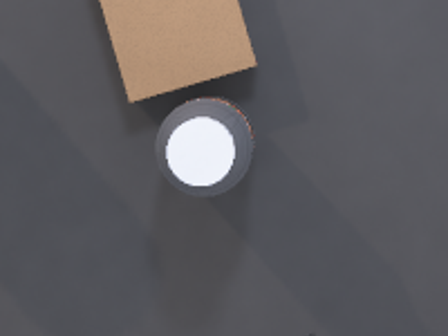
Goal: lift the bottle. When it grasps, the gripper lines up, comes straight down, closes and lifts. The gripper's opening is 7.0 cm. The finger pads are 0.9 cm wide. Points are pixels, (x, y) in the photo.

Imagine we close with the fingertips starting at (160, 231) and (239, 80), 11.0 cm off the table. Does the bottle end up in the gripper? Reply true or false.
false
